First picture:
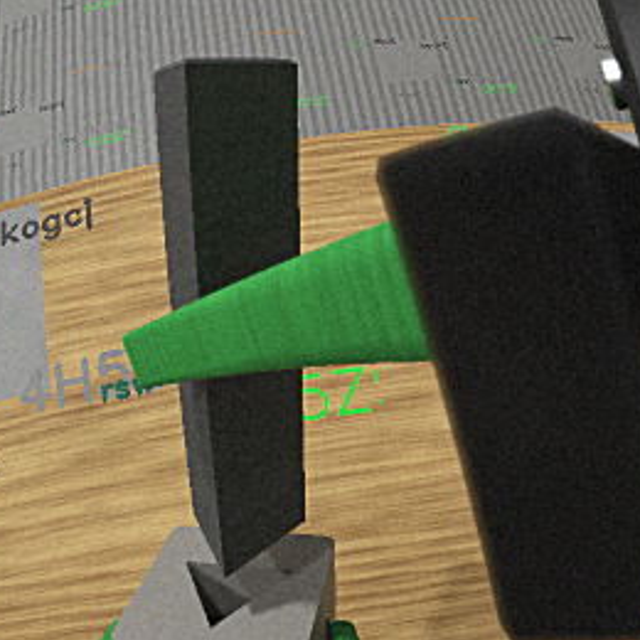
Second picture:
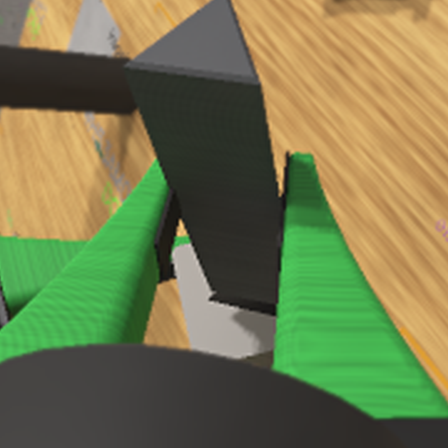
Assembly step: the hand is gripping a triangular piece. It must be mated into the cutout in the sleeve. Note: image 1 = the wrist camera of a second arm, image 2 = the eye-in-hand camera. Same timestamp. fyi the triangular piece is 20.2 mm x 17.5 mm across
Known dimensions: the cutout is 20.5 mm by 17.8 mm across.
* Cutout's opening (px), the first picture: [230, 585]
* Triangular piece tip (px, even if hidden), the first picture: [241, 539]
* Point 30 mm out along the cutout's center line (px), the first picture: [213, 427]
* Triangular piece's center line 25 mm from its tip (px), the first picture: [230, 403]
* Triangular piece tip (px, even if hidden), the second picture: [262, 278]
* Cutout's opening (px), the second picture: [255, 288]
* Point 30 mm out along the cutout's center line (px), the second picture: [241, 221]
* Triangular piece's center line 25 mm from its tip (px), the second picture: [247, 223]
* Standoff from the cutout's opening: 8.6 mm
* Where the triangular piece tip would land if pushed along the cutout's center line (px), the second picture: [265, 295]
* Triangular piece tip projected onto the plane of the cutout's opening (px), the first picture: [245, 580]
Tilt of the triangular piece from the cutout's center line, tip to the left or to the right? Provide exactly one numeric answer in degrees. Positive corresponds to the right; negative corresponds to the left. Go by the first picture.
-0.4
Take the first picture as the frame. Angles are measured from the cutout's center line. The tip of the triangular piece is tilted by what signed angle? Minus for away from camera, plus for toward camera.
-1.9°
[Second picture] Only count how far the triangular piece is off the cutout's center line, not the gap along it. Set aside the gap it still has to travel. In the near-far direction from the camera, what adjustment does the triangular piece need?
Move it farther from the camera.
